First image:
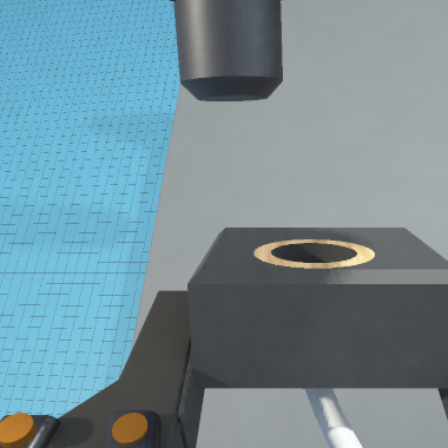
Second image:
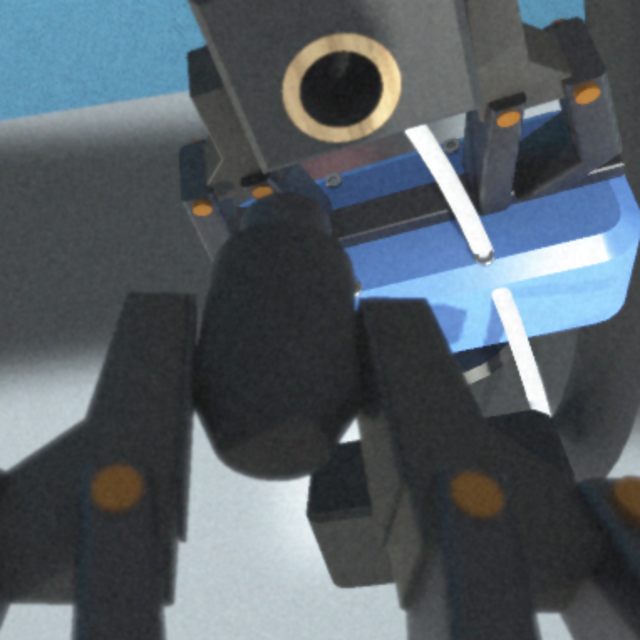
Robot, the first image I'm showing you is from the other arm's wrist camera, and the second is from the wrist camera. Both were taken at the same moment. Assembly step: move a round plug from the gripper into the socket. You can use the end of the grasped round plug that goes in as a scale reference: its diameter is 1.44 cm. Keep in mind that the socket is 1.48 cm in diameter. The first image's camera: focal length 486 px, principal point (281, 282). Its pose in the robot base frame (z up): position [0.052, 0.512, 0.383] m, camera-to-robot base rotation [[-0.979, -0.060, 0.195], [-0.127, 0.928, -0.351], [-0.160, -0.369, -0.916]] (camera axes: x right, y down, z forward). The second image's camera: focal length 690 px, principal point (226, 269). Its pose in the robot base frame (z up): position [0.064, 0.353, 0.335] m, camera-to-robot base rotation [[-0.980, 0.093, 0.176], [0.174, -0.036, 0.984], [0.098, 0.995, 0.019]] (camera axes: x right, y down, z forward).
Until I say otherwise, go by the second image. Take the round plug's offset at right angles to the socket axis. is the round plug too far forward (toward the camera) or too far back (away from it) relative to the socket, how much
too far back, 10 mm
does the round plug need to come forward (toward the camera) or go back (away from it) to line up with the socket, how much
forward, 10 mm
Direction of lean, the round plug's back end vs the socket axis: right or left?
Left
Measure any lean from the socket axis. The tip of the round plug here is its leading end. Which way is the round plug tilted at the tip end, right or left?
Right
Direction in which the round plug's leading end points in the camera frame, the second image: [0.11, -0.65, 0.76]
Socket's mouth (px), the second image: (340, 90)
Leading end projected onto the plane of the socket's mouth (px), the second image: (287, 145)
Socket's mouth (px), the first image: (313, 252)
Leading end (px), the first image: (232, 98)
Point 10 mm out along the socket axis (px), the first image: (315, 193)
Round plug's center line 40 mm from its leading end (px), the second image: (272, 423)
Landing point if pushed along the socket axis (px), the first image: (237, 263)
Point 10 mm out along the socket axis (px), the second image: (344, 117)
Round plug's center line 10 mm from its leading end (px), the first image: (228, 20)
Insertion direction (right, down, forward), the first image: [0.00, 0.96, 0.30]
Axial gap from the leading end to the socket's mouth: 24 mm
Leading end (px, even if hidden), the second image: (286, 221)
